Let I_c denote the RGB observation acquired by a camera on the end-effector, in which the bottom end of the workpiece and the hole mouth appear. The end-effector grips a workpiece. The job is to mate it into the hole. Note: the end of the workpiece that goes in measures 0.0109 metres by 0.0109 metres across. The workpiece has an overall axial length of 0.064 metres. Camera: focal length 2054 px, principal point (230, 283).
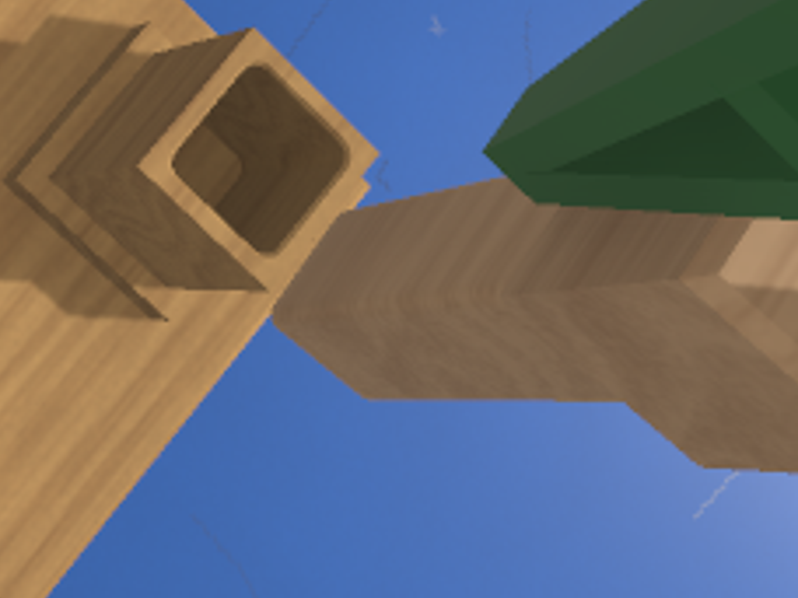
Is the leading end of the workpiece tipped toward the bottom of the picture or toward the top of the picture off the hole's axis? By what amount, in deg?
Down, 3 degrees
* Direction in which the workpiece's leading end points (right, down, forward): [-0.33, 0.05, 0.94]
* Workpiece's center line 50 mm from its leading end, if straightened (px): (774, 321)
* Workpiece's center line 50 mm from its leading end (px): (725, 267)
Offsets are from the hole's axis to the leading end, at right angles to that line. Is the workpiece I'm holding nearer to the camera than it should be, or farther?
It's farther than it should be.
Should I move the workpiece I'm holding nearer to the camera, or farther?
I should move it nearer.
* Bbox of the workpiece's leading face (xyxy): [274, 218, 434, 392]
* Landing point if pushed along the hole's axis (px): (320, 304)
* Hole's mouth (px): (261, 159)
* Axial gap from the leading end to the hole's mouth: 6 mm
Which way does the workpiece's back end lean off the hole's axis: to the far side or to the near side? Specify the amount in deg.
Near side, 3 degrees
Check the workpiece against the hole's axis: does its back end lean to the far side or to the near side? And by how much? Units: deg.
Near side, 3 degrees
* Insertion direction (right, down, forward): [-0.39, -0.01, 0.92]
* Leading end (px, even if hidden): (355, 305)
